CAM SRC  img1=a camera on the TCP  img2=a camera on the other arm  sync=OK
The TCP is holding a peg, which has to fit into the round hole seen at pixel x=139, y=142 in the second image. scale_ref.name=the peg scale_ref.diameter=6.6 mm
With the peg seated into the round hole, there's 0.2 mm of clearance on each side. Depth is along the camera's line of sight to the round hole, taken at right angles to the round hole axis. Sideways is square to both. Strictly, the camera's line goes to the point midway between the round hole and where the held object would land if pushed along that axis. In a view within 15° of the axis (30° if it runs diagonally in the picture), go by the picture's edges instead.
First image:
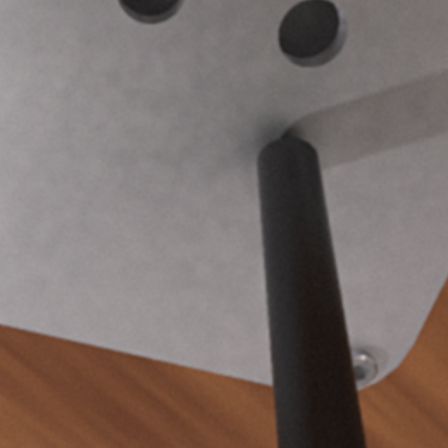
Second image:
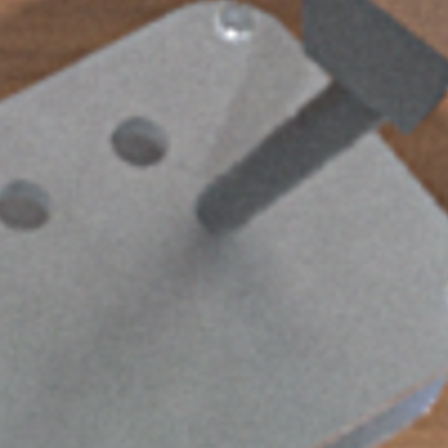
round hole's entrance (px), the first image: (312,33)
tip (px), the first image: (287,162)
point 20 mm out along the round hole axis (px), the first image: (361,91)
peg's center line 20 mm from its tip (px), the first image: (303,295)
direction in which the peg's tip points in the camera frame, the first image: [0.07, -0.66, 0.75]
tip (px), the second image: (221,209)
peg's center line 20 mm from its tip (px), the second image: (290,154)
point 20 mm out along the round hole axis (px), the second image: (172,44)
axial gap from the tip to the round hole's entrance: 2 mm
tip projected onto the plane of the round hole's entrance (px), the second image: (218,217)
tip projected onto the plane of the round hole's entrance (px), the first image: (284,155)

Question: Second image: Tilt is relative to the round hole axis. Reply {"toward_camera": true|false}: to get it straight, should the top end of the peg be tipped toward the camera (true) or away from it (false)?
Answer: {"toward_camera": false}

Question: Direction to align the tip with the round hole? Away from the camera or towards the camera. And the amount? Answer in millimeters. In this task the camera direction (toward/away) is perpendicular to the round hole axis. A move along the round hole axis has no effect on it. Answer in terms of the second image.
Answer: 6 mm away

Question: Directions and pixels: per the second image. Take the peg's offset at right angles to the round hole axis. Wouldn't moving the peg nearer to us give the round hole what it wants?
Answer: No

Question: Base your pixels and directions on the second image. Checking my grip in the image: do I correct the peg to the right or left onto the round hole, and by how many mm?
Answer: Left, 12 mm

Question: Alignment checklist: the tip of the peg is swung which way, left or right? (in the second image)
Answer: left

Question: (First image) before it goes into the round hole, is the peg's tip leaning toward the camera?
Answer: yes

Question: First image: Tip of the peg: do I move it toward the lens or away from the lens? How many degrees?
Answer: Away from the lens, 10°
